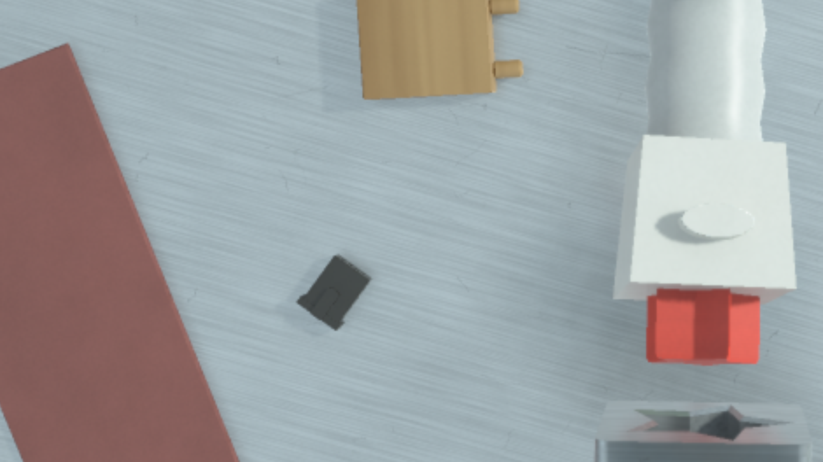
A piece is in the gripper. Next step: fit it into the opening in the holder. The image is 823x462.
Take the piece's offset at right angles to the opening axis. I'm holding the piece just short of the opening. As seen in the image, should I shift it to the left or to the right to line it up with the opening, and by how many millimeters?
To the right, 1 mm

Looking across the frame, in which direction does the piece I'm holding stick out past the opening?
To the left.

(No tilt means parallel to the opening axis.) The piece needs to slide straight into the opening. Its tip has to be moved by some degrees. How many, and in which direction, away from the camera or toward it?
13 degrees, away from the camera.

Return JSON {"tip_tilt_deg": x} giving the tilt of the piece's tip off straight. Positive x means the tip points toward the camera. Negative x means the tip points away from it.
{"tip_tilt_deg": 13}

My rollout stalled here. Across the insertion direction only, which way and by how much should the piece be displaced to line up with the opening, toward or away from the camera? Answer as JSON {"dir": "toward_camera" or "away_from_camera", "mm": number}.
{"dir": "toward_camera", "mm": 16}

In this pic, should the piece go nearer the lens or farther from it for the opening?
Nearer

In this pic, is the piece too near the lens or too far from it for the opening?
Too far
